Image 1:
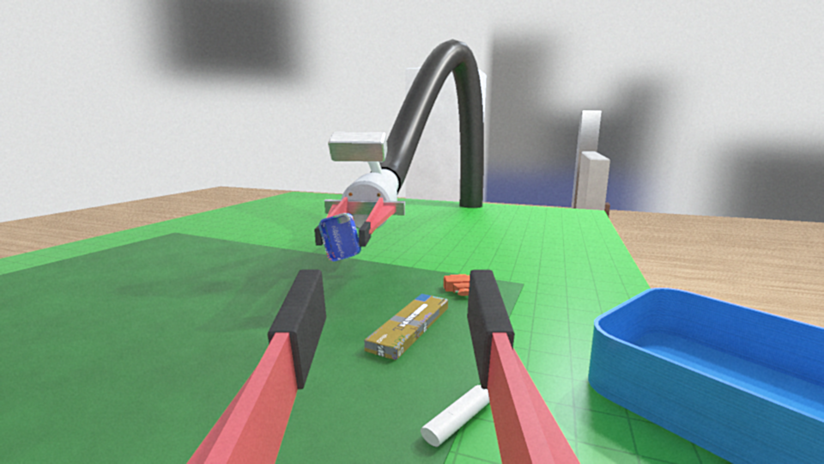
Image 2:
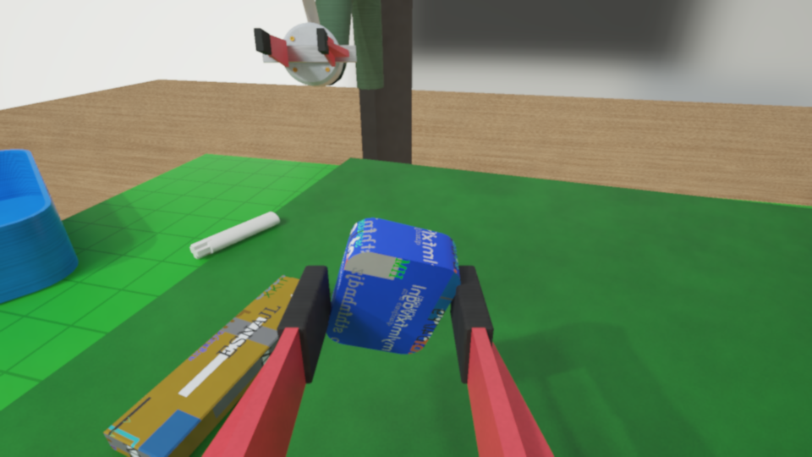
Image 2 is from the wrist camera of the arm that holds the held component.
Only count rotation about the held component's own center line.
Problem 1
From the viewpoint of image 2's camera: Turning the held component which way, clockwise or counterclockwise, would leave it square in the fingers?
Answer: Counterclockwise
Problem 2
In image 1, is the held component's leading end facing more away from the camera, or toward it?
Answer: Toward
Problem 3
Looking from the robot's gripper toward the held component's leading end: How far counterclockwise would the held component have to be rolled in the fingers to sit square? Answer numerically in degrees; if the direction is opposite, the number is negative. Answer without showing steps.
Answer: 17
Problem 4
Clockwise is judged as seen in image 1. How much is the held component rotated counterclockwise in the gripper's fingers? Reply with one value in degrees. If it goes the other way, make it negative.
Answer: 17
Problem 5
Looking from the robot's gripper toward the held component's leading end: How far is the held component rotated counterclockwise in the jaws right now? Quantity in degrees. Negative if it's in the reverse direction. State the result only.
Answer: -17
